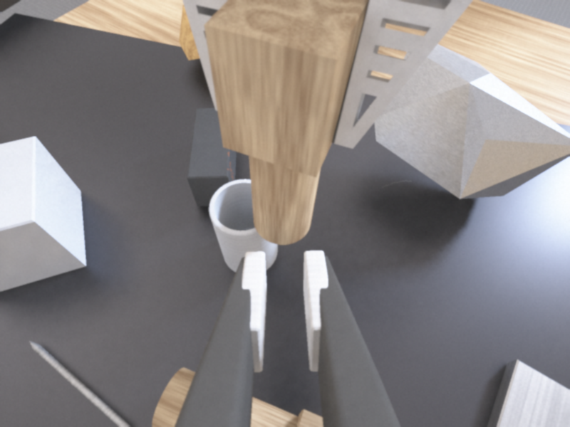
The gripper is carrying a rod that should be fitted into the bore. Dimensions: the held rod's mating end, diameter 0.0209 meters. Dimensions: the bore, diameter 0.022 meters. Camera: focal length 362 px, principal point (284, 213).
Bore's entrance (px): (242, 205)
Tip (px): (282, 219)
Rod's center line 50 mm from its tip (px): (287, 113)
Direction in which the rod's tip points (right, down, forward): [-0.03, 0.54, 0.84]
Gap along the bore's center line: 2.4 mm
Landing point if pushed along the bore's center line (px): (282, 222)

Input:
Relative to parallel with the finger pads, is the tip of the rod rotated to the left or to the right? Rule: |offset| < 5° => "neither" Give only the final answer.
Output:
neither

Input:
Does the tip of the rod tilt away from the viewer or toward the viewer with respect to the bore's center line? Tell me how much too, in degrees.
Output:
Toward, 1°

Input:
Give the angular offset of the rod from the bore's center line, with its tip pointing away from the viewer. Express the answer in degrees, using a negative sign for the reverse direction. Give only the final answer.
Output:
-1

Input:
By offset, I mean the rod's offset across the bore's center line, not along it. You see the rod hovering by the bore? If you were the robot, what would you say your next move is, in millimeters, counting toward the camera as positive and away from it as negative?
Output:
-9.2 mm

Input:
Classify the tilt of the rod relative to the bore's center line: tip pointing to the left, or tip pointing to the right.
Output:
Left
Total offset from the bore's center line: 16.9 mm
